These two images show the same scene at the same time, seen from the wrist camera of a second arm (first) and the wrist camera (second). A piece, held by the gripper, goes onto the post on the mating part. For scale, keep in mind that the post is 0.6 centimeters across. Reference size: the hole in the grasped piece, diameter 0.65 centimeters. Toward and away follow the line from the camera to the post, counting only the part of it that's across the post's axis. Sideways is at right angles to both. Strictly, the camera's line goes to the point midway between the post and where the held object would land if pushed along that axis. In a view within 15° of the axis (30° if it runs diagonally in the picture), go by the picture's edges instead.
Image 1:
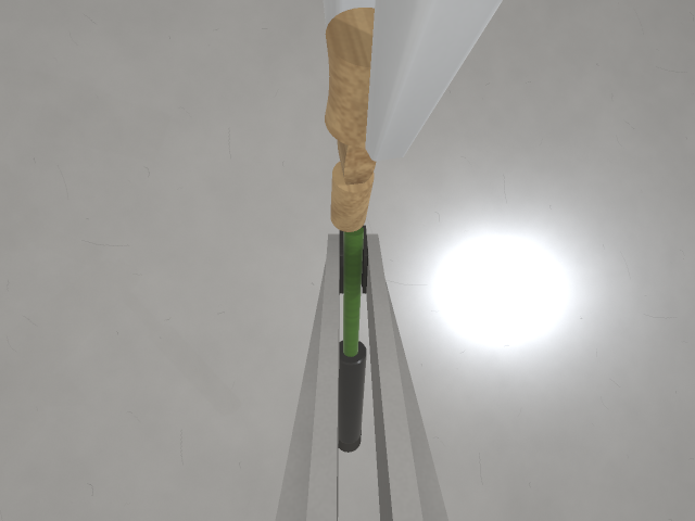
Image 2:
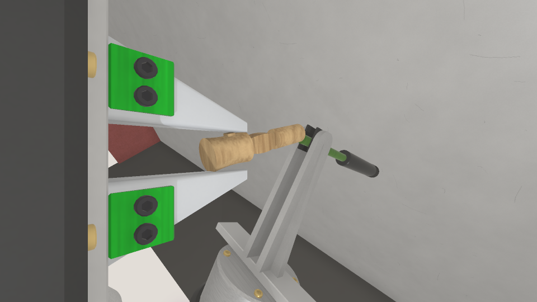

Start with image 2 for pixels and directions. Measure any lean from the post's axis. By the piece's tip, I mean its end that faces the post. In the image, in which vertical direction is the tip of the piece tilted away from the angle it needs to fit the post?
Up

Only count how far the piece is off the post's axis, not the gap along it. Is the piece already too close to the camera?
No

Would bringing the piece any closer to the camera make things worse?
No

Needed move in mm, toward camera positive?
2.0 mm

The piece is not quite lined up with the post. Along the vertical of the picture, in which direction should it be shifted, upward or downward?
Downward
